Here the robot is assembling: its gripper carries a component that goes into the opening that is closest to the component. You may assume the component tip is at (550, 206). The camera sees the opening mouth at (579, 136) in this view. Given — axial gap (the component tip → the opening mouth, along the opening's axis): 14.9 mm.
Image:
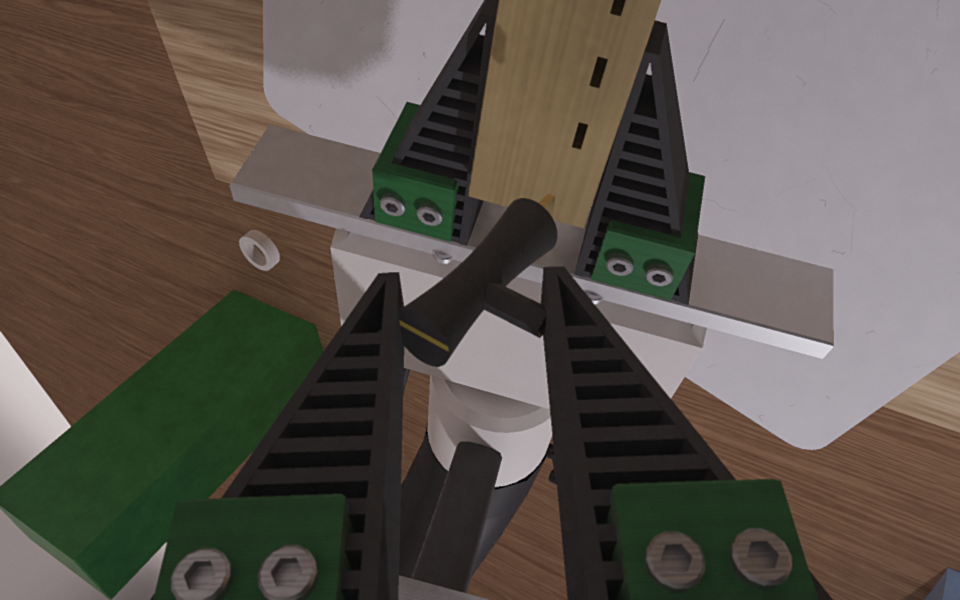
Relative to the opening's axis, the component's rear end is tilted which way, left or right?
left

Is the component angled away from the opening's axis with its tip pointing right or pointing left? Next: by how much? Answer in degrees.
20 degrees right

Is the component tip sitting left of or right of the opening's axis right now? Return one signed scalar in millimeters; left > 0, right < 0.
1.3
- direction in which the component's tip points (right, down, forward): [0.57, -0.59, 0.56]

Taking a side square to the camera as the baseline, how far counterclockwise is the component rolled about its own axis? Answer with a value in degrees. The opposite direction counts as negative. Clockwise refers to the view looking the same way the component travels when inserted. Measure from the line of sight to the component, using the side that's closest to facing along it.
30

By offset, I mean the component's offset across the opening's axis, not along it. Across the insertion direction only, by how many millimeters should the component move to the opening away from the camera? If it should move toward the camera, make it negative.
-3.7 mm

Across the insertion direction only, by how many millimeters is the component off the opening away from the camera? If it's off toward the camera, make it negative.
+3.7 mm
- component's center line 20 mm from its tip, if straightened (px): (523, 297)
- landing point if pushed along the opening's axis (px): (567, 151)
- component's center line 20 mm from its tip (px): (479, 278)

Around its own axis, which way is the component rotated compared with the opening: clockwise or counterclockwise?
counterclockwise

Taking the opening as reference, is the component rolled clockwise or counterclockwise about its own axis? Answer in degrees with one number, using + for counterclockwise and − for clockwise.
8
